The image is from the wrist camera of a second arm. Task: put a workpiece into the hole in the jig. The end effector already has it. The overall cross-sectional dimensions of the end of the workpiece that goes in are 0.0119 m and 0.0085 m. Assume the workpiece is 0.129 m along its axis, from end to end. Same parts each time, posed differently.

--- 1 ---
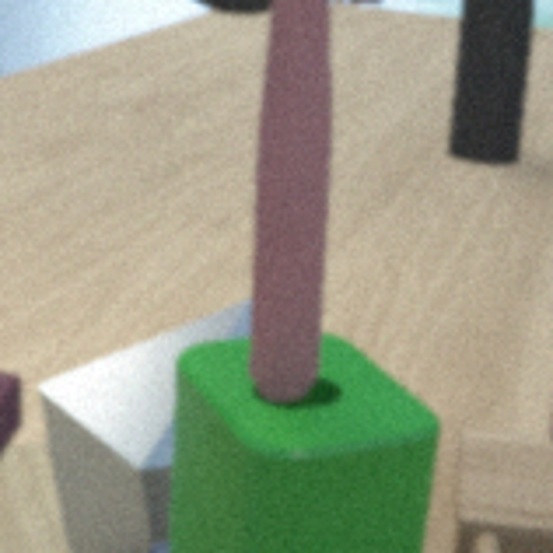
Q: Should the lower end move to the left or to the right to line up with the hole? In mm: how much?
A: 2.5 mm right

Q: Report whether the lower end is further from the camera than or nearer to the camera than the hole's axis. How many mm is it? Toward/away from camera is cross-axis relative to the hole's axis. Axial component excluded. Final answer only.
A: 2.9 mm nearer
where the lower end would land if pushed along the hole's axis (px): (282, 397)
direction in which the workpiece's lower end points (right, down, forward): [-0.04, 0.93, 0.36]

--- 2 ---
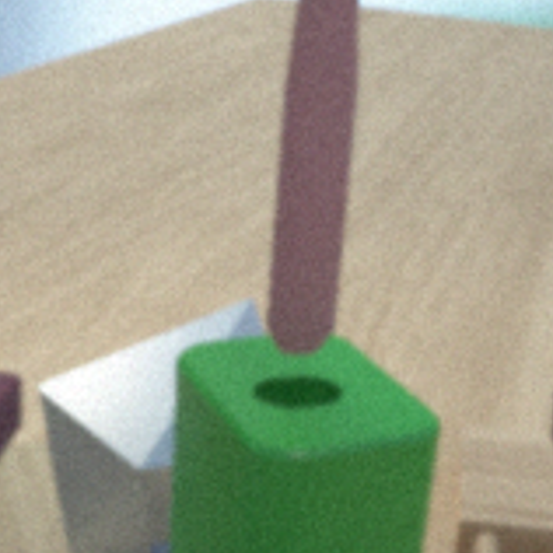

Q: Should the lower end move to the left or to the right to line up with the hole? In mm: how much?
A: 0.5 mm right

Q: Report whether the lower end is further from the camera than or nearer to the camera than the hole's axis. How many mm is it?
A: 0.5 mm further
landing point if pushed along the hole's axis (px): (295, 390)
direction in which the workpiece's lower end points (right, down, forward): [-0.08, 0.94, 0.34]

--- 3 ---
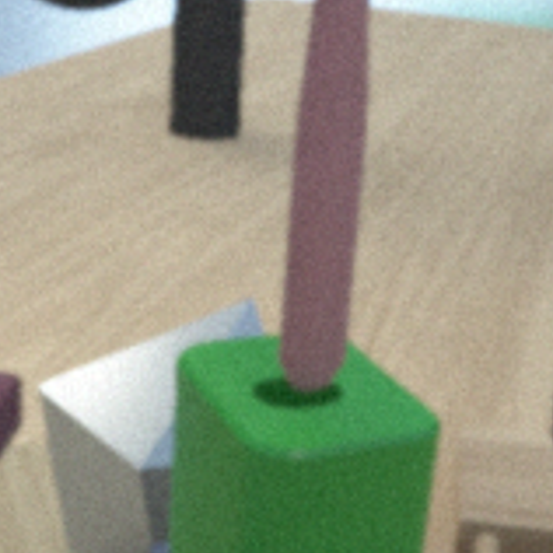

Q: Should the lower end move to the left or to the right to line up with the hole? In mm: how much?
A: 1.9 mm left

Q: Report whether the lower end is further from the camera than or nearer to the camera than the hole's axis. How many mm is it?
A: 4.4 mm nearer
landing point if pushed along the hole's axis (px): (308, 403)
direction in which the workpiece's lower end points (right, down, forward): [-0.07, 0.94, 0.35]

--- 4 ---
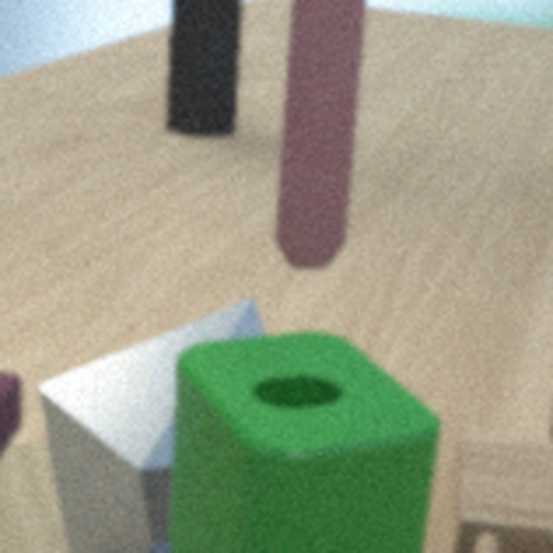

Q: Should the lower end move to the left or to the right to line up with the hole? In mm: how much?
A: 0.0 mm

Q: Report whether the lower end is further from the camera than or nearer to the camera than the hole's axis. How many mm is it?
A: 0.0 mm
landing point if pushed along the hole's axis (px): (298, 391)
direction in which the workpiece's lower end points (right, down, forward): [-0.07, 0.94, 0.35]

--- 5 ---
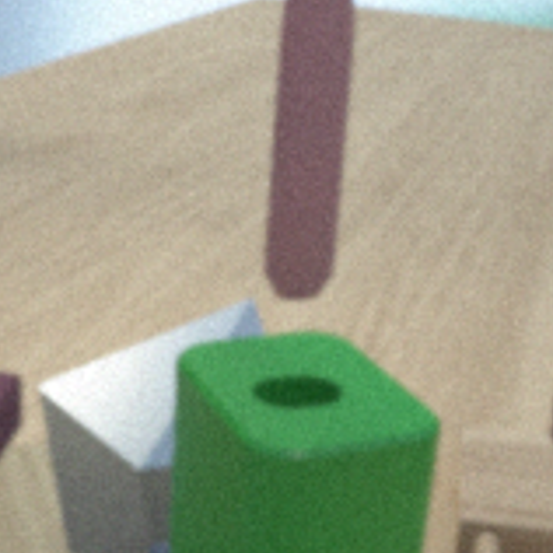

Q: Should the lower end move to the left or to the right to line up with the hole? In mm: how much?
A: 1.5 mm right

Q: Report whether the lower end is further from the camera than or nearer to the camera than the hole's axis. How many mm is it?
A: 0.6 mm further
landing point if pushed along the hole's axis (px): (289, 389)
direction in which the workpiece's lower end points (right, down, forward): [-0.07, 0.94, 0.34]

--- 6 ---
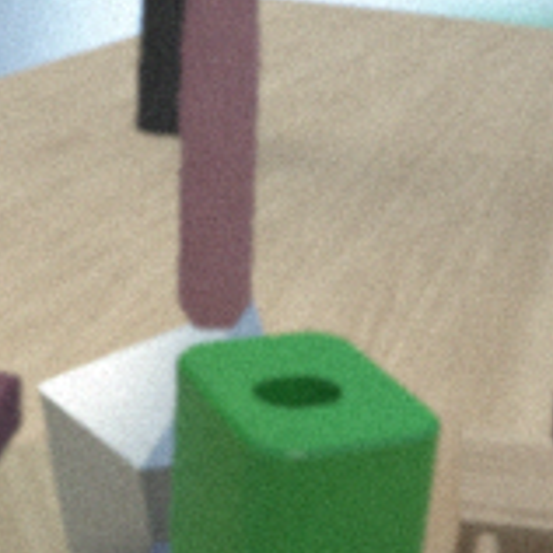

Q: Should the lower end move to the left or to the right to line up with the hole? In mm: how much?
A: 14.5 mm right

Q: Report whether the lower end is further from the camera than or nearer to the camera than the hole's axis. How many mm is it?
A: 7.3 mm nearer
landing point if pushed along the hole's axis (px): (209, 404)
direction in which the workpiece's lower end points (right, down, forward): [-0.04, 0.96, 0.29]

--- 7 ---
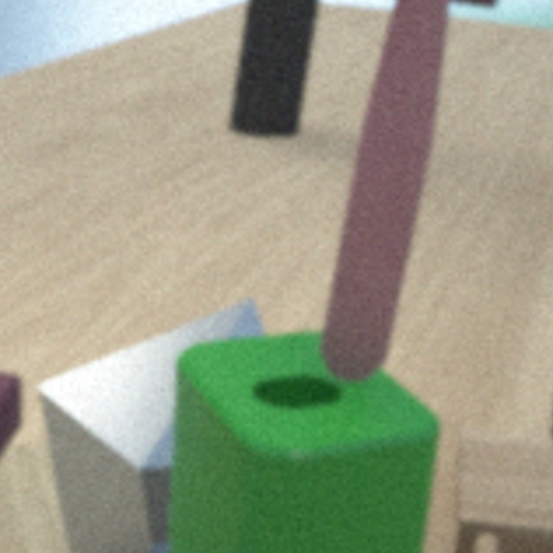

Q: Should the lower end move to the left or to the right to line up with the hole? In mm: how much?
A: 8.4 mm left

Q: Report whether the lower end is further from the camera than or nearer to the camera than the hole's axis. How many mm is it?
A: 5.1 mm further
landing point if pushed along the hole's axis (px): (348, 383)
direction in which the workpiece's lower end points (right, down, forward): [-0.16, 0.91, 0.37]

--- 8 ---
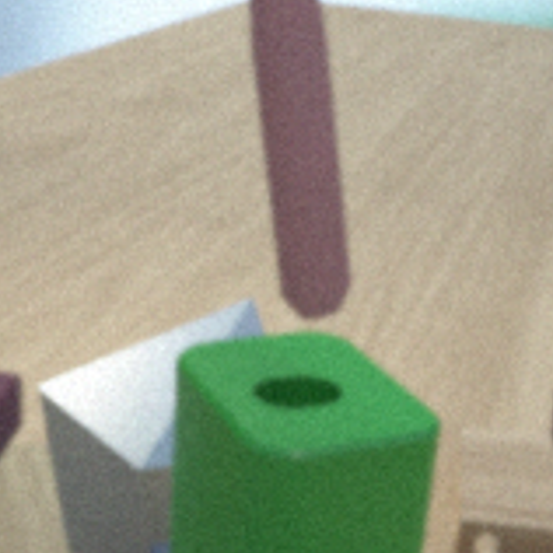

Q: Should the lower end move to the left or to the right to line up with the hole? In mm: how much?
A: 2.3 mm left

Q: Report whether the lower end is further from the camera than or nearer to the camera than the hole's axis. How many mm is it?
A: 4.0 mm nearer
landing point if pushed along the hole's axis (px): (311, 403)
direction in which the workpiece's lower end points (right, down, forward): [0.11, 0.92, 0.37]
